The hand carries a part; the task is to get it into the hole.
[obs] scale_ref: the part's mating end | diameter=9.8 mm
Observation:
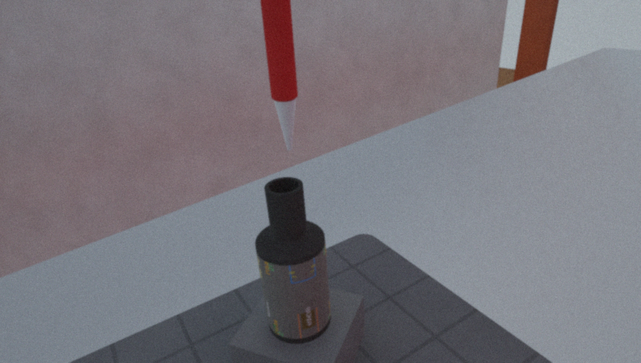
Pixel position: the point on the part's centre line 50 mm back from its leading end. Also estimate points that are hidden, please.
(279, 40)
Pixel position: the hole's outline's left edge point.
(268, 187)
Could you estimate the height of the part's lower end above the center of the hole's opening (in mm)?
16.7 mm
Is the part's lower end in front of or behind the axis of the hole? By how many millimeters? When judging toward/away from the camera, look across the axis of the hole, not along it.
Behind, 3.4 mm
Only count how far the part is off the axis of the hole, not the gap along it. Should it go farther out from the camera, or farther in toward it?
Farther in toward the camera, 3.4 mm.
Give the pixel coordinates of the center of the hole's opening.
(283, 185)
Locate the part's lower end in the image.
(289, 149)
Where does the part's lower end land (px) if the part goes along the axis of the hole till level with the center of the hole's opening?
(293, 181)
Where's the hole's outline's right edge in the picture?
(298, 183)
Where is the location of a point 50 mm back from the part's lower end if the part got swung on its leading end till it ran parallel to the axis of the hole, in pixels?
(277, 38)
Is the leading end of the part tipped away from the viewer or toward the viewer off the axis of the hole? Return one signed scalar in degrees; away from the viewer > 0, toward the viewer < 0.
+4
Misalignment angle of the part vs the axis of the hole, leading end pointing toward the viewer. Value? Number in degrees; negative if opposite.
-4
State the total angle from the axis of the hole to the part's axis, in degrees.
4°
